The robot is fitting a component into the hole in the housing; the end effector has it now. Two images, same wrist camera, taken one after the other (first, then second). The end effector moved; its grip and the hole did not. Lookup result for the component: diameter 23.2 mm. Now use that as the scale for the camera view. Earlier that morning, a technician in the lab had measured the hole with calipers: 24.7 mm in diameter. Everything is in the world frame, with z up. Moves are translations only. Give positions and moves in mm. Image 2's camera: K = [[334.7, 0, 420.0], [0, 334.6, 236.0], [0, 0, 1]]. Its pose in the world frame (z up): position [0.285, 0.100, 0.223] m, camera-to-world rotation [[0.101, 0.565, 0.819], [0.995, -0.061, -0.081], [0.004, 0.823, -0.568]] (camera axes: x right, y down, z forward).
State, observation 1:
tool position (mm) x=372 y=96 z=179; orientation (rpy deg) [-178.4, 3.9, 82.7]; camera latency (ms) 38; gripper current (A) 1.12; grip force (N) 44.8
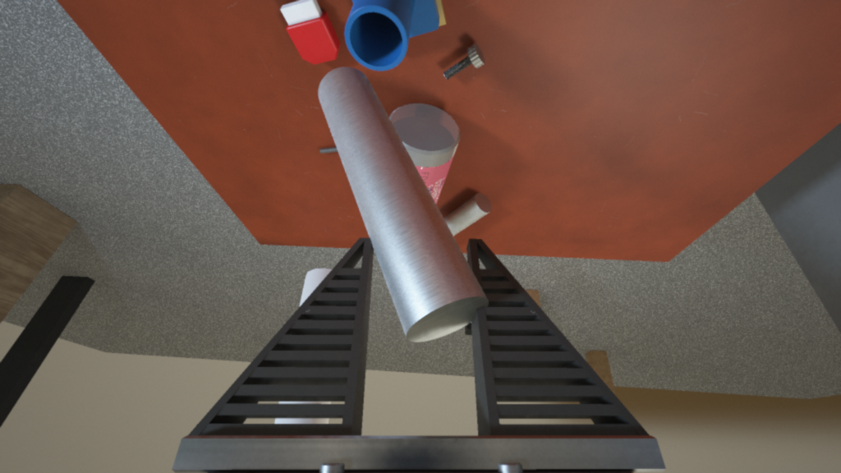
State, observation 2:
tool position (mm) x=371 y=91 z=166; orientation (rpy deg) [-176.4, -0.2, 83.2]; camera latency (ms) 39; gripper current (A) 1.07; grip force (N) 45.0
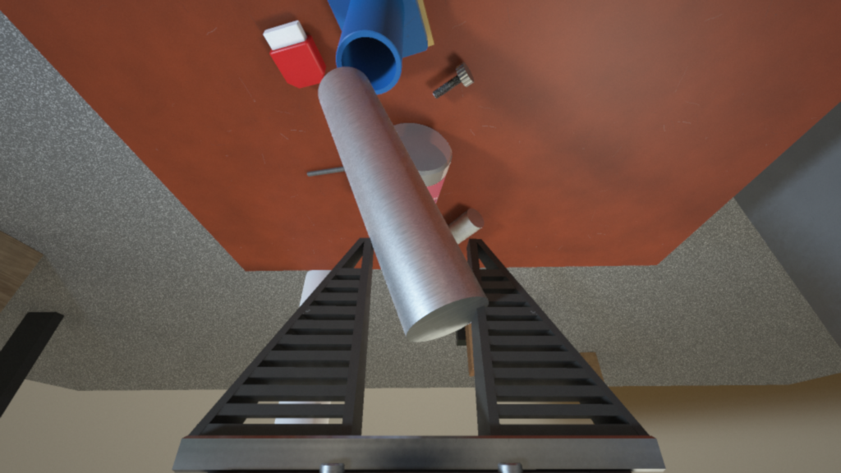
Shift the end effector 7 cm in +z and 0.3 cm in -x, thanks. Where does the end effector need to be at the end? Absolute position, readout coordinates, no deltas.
x=368 y=91 z=236
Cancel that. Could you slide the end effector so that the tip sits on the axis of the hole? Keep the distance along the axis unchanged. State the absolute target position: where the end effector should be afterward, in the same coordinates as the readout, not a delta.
x=369 y=101 z=166
